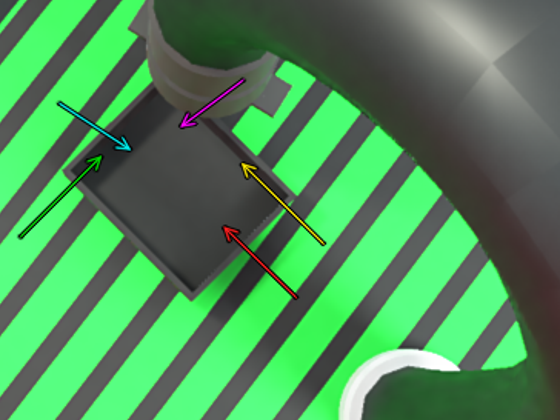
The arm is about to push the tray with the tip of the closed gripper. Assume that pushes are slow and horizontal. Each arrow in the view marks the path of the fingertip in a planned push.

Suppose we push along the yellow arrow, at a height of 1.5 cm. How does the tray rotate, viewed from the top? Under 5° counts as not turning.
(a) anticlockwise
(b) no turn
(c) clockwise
a
